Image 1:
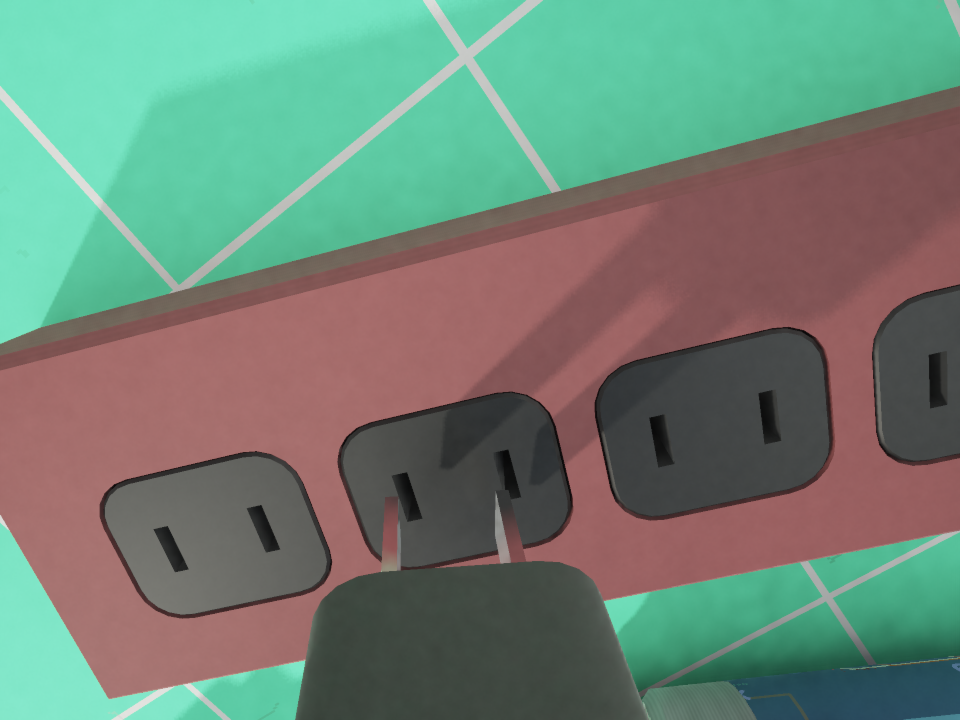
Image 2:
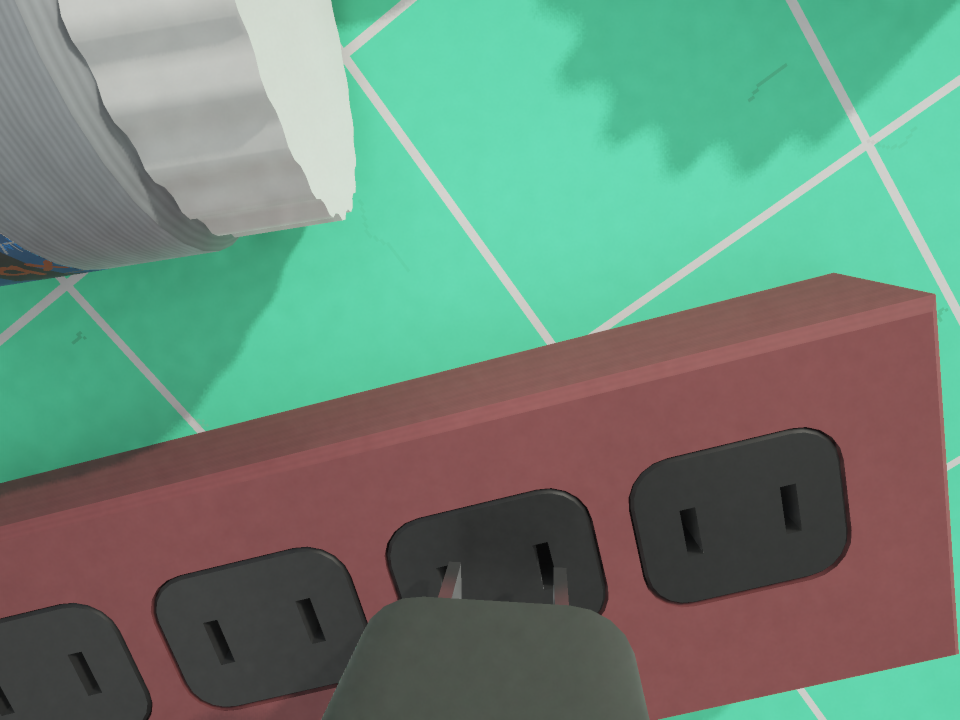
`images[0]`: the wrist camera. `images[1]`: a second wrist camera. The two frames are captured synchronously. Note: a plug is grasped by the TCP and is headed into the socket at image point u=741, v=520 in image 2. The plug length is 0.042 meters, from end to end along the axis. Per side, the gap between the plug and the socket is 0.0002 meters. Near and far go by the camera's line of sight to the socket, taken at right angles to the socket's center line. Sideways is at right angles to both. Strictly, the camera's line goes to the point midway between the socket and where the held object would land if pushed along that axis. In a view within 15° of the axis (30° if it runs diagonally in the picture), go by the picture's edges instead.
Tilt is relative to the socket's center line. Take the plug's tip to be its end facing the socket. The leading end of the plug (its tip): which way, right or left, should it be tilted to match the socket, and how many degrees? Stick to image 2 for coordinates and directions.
Left, 4°
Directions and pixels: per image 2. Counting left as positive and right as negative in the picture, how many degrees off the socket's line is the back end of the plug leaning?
4°
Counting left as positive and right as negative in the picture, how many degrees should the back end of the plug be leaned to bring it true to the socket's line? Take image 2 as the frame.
-4°
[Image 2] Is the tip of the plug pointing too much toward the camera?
No
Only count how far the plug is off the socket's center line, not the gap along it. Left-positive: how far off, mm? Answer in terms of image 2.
29.9 mm
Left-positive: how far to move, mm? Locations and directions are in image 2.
-29.9 mm
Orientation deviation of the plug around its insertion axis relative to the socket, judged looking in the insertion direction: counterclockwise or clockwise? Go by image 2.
clockwise
